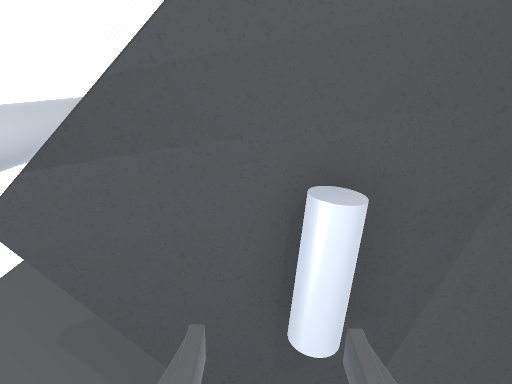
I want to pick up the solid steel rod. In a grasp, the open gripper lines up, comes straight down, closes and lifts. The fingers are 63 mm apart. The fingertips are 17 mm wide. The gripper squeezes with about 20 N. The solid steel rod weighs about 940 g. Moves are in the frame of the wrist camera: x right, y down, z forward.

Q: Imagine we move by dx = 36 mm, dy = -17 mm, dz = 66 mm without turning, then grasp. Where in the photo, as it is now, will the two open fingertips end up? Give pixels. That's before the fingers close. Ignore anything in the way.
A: (276, 270) and (373, 273)

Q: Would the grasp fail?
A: Yes.

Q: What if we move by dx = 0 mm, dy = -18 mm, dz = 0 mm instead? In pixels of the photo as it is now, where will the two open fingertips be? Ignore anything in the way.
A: (205, 301) and (344, 305)
